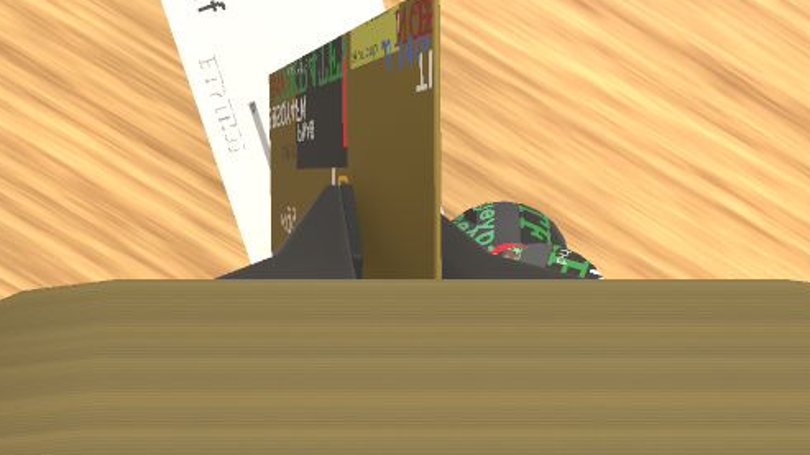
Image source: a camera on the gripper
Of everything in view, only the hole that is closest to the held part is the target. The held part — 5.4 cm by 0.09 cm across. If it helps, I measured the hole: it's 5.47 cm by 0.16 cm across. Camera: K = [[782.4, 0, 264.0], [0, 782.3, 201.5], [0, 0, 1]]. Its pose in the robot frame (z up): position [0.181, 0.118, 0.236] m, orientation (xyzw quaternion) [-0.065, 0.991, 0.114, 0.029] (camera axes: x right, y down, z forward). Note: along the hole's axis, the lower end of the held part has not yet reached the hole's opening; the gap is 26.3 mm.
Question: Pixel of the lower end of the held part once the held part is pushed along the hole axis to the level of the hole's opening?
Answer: (278, 172)
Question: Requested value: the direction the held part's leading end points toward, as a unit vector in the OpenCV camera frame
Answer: [-0.22, -0.03, 0.97]
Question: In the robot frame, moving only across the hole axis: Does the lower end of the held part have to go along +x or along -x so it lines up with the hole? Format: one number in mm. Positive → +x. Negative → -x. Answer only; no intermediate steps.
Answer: -2.3
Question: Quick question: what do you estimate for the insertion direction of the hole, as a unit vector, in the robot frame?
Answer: [0.00, 0.00, -1.00]
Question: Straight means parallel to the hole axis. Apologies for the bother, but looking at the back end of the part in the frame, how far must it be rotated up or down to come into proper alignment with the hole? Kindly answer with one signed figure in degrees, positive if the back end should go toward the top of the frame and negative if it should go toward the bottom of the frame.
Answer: -10.6°
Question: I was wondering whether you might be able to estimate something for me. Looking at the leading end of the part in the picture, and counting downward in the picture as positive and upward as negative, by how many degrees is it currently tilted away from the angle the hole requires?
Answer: +10.6°
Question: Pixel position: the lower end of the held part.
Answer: (272, 194)
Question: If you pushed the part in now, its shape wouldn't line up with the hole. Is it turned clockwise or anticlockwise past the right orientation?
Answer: It's turned clockwise past it.
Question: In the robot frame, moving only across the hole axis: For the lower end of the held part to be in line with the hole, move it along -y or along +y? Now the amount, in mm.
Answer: 7.7 mm +y
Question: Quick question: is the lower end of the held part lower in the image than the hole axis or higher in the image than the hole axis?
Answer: Higher
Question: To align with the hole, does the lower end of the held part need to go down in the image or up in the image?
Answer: Down
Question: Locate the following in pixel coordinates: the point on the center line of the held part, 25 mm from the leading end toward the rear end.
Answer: (301, 197)
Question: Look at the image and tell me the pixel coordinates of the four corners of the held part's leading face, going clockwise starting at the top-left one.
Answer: (268, 81), (272, 81), (275, 306), (272, 306)
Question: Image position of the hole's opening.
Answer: (283, 202)
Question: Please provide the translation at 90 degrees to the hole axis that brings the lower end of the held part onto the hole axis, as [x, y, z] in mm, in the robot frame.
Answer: [-2.3, 7.7, 0.0]
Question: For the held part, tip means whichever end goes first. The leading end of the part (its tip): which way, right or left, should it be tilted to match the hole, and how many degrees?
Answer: Right, 16.9°
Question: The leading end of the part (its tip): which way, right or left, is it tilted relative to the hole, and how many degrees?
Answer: Left, 16.9°
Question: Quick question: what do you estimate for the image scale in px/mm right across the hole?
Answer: 3.8
